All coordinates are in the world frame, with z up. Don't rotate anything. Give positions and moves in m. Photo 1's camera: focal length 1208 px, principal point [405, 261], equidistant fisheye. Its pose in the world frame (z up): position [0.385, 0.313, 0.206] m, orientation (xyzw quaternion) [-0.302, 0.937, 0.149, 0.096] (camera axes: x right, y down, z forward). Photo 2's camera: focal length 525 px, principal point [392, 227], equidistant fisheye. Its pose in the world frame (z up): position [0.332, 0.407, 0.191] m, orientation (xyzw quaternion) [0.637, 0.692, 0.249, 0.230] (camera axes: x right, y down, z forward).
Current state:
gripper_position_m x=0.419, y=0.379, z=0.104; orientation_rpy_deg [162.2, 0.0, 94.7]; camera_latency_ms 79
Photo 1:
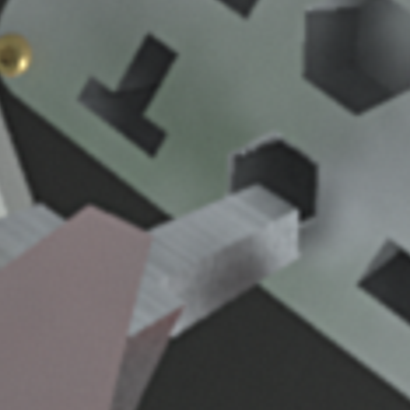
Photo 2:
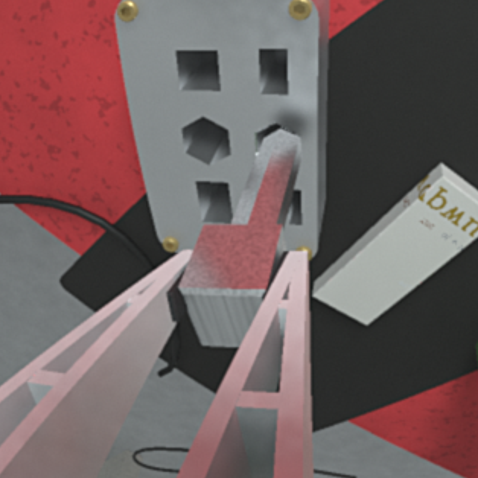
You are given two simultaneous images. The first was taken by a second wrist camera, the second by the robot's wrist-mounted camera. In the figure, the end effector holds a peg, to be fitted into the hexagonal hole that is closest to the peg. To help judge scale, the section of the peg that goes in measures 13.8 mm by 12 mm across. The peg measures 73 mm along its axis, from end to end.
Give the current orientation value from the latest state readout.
[162.2, 0.0, 94.7]
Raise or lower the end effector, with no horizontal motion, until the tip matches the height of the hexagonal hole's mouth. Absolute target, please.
x=0.419, y=0.379, z=0.097
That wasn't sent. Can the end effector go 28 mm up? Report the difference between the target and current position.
x=0.000, y=0.000, z=0.028
